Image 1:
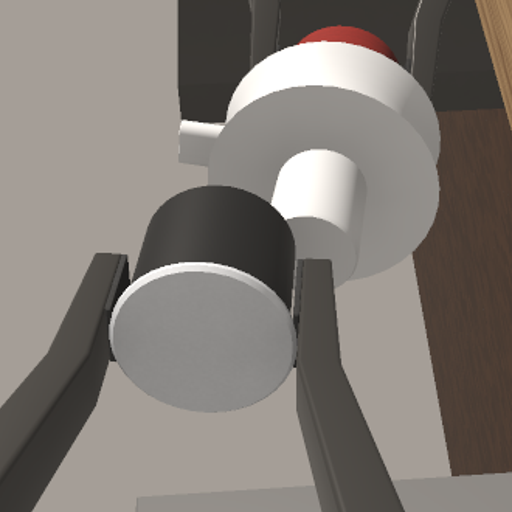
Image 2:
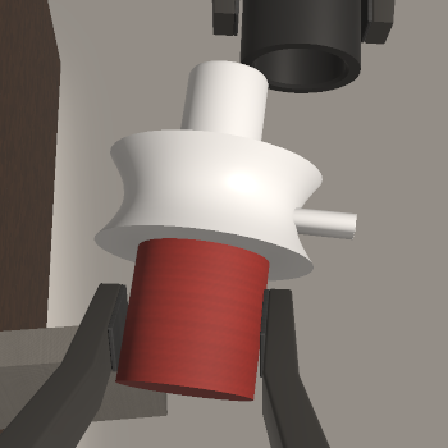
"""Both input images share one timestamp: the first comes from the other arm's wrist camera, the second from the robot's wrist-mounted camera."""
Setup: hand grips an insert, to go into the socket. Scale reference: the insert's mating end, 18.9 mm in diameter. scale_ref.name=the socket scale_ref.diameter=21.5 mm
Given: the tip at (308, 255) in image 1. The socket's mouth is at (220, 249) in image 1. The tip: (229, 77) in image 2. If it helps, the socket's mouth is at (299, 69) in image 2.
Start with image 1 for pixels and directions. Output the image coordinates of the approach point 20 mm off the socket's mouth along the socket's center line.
(231, 190)
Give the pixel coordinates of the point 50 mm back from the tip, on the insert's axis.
(334, 124)
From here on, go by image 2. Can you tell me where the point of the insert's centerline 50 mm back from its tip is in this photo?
(199, 285)
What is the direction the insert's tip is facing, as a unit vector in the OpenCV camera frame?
[0.12, -0.94, 0.33]
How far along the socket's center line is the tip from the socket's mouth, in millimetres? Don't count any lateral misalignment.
1.9 mm
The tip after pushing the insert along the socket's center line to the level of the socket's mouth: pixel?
(229, 70)
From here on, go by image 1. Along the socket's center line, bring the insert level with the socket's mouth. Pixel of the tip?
(308, 261)
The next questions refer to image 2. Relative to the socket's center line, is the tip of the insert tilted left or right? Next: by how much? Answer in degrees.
Right, 4.6°
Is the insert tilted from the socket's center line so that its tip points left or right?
Right
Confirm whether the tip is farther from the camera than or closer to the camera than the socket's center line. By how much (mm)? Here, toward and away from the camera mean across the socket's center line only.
Farther, 1.6 mm
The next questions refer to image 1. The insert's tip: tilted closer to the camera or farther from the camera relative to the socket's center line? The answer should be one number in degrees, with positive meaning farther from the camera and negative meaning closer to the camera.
0.9
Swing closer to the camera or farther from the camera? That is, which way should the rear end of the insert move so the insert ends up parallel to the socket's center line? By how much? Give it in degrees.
Farther, 0.9°
